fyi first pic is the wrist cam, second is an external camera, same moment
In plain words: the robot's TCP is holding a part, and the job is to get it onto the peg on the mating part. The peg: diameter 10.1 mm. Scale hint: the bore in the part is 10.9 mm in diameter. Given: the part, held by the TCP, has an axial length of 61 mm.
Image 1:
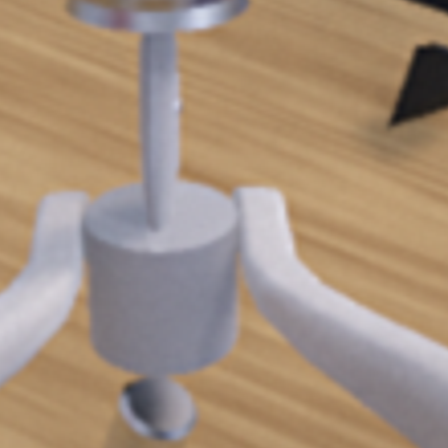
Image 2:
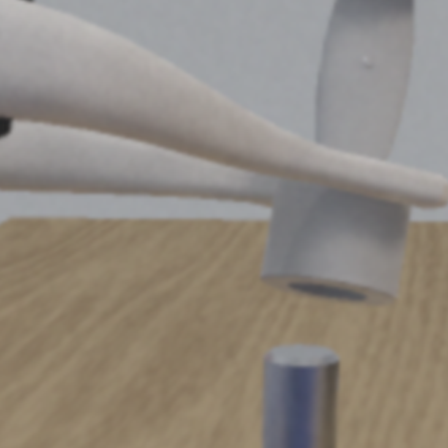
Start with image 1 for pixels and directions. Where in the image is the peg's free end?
[160, 402]

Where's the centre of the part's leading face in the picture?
[163, 334]

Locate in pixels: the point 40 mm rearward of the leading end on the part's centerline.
[157, 28]

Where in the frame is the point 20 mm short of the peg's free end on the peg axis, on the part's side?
[202, 290]

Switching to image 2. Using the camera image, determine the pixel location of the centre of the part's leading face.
[327, 291]

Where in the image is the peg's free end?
[301, 351]

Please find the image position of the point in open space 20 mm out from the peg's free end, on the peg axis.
[305, 200]

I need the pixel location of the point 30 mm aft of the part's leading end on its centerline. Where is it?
[364, 69]

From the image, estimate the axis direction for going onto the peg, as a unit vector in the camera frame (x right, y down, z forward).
[-0.01, 0.97, 0.25]

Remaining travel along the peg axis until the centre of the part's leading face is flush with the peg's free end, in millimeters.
8 mm

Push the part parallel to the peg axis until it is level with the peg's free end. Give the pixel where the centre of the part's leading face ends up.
[326, 347]

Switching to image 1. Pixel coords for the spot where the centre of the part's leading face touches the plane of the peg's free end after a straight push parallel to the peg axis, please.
[149, 375]

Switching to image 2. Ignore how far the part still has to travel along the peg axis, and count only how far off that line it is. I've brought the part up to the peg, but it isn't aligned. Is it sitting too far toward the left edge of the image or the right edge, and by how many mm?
The right edge, 3 mm

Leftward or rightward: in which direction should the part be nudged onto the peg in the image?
Leftward

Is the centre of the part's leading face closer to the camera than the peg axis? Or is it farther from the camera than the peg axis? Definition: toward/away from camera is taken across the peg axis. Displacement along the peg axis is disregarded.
Farther

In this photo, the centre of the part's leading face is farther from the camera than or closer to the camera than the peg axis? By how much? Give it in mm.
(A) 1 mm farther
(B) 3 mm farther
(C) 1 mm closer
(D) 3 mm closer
B

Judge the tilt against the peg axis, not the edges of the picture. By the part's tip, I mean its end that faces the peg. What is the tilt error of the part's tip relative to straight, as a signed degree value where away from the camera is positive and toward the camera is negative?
-19°

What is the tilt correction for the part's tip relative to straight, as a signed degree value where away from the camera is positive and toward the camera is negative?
+19°
